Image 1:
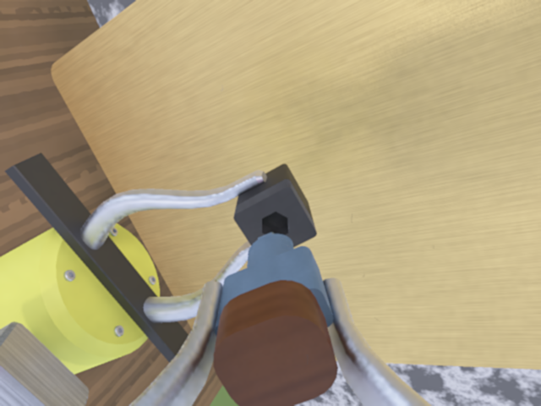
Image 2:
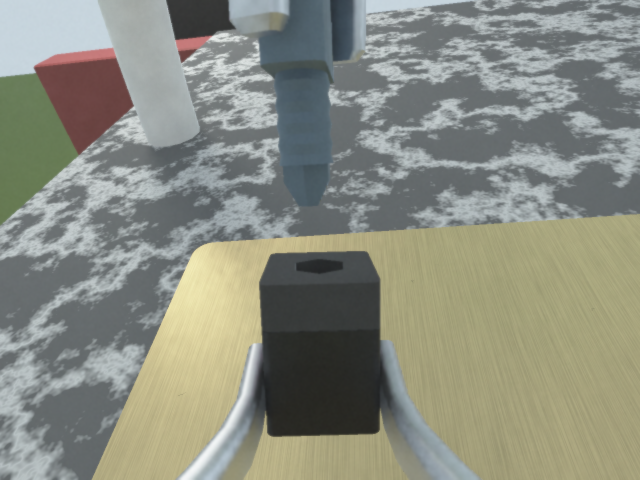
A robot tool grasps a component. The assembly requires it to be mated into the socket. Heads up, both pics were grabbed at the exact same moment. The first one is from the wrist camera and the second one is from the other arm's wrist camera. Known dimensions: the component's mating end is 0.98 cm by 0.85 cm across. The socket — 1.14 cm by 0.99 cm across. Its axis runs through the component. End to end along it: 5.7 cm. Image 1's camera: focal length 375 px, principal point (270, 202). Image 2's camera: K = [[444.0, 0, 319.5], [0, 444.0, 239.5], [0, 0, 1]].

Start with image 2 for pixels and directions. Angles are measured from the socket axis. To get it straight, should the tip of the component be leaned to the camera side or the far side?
Lean it 2.0° to the far side.

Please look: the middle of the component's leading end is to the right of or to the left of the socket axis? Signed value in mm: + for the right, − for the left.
-1.7

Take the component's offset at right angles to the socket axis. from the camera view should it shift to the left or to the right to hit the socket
to the right
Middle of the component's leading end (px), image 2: (309, 205)
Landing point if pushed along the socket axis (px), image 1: (269, 223)

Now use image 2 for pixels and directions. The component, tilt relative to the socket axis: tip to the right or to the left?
Right

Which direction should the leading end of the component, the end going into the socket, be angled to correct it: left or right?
left
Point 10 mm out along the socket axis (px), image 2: (318, 217)
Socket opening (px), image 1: (275, 225)

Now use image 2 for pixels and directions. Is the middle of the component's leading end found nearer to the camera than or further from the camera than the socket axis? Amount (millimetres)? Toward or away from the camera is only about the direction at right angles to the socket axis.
1.4 mm nearer

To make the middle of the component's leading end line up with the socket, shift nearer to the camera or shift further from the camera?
Further
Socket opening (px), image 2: (319, 265)
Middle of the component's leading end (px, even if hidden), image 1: (269, 239)
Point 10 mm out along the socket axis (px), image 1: (276, 238)
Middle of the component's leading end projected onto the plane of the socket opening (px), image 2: (310, 268)
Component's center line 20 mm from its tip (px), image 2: (302, 98)
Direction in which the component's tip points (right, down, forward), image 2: [0.05, 0.98, 0.18]
